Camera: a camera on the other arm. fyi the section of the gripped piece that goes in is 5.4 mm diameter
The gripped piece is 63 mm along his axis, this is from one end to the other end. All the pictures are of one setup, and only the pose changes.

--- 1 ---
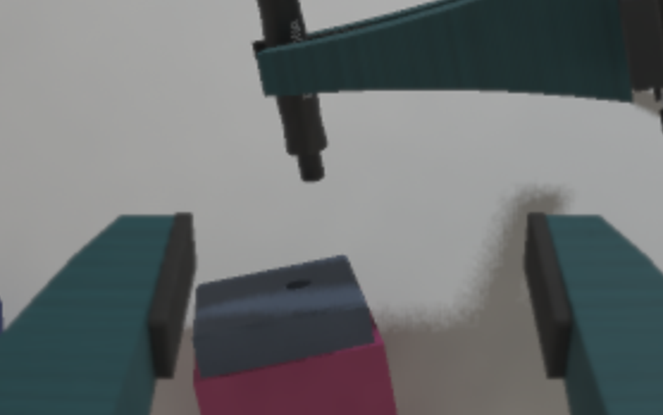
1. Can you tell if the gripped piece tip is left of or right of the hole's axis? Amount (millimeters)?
7.8 mm right
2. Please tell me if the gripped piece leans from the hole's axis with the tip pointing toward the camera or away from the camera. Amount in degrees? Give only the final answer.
12° away
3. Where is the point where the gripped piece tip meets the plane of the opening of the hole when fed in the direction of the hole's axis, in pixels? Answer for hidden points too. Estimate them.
(331,272)
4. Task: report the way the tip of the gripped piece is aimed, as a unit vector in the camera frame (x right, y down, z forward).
[0.16, 0.90, 0.40]

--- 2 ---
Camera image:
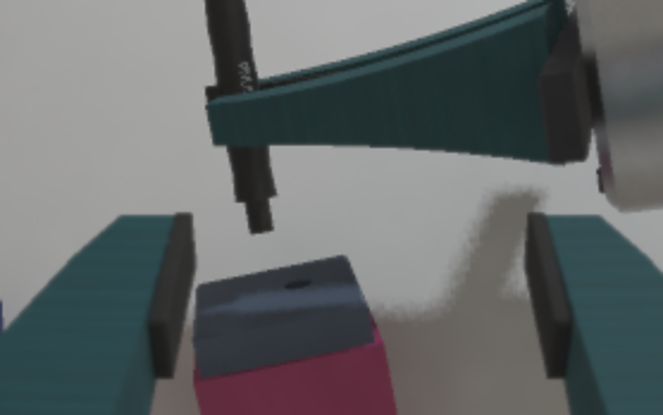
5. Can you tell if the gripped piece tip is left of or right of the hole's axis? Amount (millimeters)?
5.3 mm left
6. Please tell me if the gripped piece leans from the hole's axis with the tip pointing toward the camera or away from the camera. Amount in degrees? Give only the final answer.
8° toward
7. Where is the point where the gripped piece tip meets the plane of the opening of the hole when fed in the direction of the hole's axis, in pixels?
(274,291)
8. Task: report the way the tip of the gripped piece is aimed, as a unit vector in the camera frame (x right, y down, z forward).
[0.16, 0.99, 0.06]

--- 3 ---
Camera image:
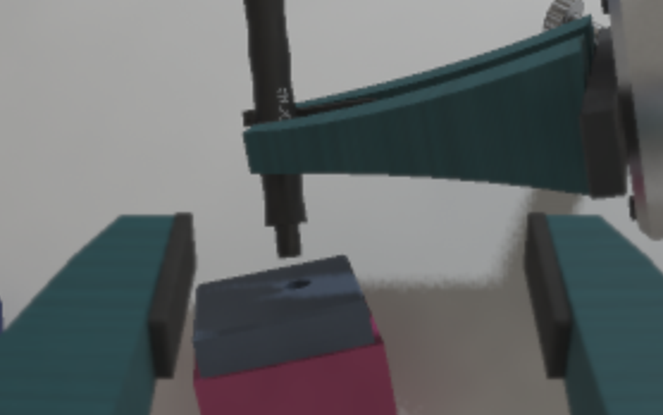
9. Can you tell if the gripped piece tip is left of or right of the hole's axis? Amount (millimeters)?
0.5 mm left
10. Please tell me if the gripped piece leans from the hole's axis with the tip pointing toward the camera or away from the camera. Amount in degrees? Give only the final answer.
15° toward
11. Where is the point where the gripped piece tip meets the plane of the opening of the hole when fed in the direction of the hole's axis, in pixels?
(296,287)
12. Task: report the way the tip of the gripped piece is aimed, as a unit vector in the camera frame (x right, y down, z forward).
[0.11, 0.99, -0.06]

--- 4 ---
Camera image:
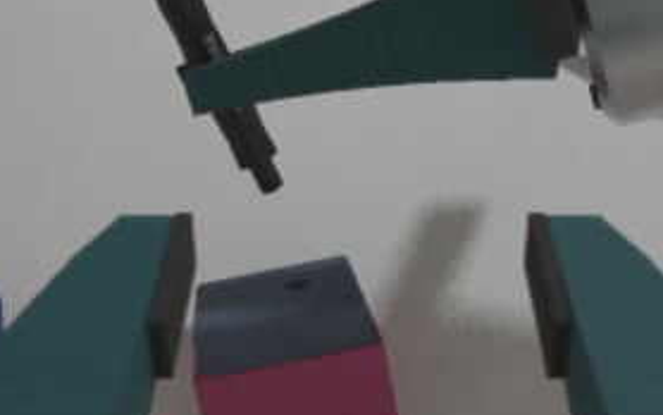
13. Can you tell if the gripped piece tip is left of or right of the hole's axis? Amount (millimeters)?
1.1 mm left
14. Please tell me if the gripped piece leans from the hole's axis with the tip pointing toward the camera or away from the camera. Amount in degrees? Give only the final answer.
5° away
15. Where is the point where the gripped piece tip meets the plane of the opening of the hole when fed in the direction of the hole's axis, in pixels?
(292,286)
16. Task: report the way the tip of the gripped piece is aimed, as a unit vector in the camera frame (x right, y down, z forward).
[0.41, 0.86, 0.30]

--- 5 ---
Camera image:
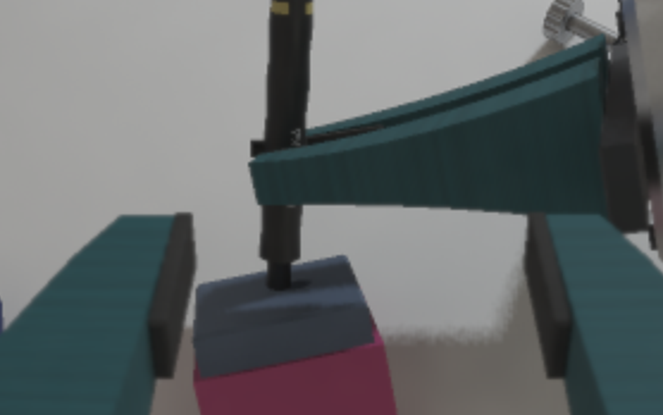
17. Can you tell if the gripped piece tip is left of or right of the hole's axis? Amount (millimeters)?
4.3 mm left
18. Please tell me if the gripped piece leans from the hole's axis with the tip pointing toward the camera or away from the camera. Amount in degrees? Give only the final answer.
6° away
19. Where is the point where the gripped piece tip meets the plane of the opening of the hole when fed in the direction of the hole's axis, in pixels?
(279,289)
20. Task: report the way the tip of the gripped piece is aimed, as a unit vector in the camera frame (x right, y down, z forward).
[-0.06, 0.96, 0.27]

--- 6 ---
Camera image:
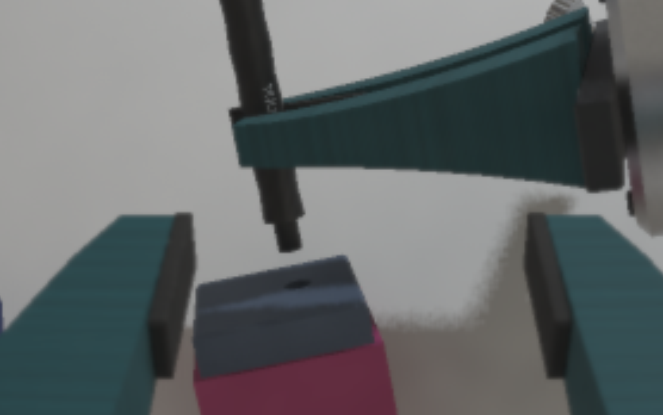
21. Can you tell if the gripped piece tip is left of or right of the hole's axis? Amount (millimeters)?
0.0 mm
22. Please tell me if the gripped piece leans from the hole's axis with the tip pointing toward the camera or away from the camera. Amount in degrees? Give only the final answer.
0°
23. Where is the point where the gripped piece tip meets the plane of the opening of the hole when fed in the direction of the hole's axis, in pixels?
(297,284)
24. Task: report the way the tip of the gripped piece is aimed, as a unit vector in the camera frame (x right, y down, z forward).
[0.18, 0.96, 0.21]

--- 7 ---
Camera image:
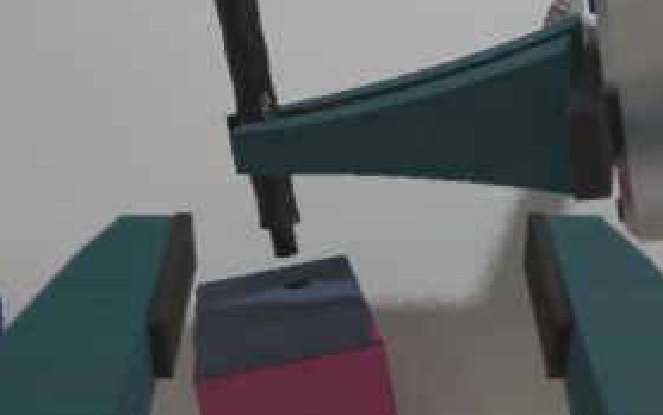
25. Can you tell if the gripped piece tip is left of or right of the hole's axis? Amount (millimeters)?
1.0 mm left
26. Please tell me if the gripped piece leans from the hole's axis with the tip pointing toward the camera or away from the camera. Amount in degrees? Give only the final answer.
0°
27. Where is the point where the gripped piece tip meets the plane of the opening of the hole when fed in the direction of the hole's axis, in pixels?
(292,281)
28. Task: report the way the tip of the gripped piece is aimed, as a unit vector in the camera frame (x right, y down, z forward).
[0.18, 0.96, 0.21]

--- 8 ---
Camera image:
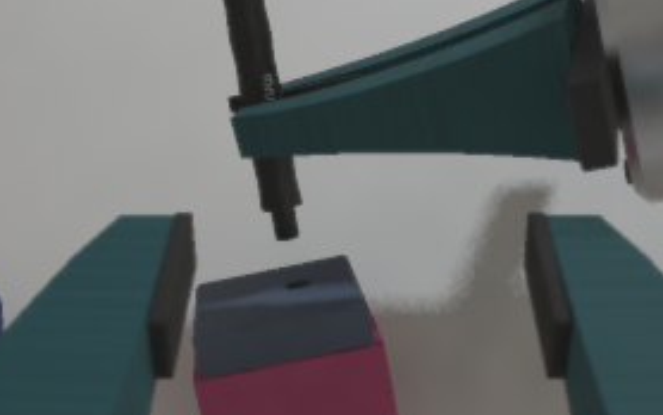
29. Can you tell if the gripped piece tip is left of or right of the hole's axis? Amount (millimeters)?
0.1 mm left
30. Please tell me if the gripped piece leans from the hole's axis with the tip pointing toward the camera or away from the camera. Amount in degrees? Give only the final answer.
1° toward
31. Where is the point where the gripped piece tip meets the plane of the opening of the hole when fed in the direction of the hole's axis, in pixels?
(296,281)
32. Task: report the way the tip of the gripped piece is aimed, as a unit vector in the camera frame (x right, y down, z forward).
[0.17, 0.97, 0.19]
